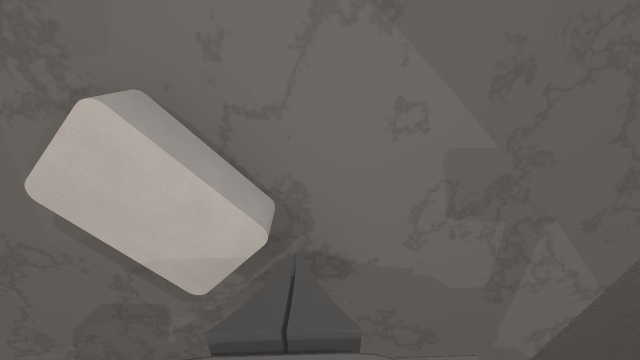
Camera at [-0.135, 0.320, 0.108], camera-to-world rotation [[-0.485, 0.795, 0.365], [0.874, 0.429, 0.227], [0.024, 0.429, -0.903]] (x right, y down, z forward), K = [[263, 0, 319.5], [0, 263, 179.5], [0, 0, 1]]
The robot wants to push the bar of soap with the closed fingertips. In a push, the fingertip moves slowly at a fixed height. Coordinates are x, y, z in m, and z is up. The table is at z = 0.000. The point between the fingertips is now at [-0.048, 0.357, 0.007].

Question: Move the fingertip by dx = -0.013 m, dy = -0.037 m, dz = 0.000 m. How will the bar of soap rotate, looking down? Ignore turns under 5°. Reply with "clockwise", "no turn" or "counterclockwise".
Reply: counterclockwise

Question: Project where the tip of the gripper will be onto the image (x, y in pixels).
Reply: [235, 214]

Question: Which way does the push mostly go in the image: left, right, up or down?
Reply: left

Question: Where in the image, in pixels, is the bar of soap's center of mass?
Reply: [168, 200]
